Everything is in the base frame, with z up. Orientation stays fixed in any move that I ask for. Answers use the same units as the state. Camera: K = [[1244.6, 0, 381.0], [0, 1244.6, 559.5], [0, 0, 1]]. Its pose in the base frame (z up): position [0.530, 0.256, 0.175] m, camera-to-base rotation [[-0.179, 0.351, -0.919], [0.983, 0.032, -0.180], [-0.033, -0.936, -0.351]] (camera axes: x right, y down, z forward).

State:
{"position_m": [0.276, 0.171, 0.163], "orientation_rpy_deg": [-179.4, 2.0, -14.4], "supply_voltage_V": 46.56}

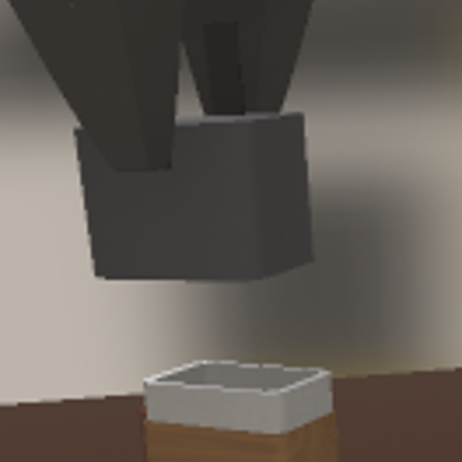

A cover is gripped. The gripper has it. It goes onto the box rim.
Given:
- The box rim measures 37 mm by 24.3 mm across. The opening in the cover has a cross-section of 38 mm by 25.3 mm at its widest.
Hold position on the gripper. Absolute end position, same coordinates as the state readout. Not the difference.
[0.276, 0.171, 0.163]
